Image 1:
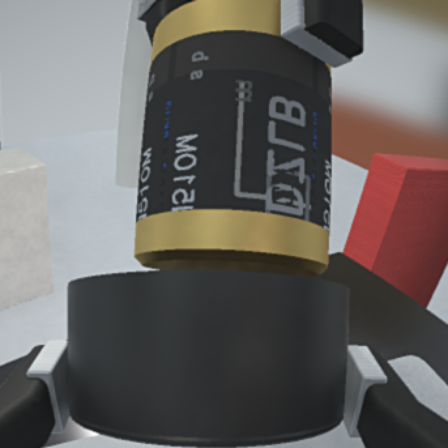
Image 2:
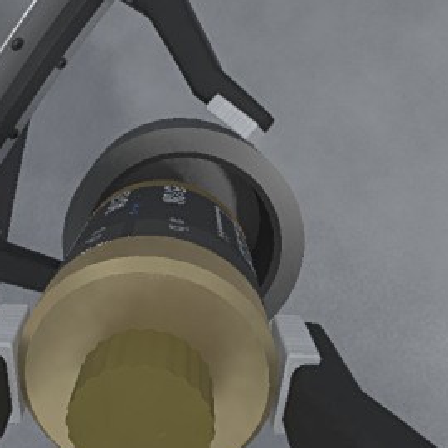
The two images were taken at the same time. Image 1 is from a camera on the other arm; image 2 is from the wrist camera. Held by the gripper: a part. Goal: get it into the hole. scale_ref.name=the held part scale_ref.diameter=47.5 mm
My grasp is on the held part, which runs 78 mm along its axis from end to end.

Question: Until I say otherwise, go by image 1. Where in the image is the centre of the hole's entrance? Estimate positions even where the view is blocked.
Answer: [208, 286]
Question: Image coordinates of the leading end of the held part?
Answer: [230, 269]
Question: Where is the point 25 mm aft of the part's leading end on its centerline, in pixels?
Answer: [235, 173]
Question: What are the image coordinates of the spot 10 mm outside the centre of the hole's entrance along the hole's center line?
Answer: [209, 247]
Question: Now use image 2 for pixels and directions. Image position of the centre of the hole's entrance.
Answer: [184, 249]
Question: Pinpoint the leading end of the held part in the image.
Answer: [163, 260]
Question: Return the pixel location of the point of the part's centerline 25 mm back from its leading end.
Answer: [158, 295]
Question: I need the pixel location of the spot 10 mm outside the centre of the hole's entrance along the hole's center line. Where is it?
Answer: [185, 261]
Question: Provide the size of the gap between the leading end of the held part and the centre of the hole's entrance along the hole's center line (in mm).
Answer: 4.0
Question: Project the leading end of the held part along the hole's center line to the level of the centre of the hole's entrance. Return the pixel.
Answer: [163, 256]
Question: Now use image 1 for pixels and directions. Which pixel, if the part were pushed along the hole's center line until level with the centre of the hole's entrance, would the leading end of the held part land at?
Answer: [230, 285]
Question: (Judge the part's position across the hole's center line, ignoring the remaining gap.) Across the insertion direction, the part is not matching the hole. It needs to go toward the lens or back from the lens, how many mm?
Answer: Back from the lens, 3.4 mm.
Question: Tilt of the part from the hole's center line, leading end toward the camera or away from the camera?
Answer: Away
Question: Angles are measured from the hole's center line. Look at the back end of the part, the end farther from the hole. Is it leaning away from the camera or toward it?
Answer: Toward it
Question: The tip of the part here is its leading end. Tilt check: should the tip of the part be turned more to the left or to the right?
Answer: right
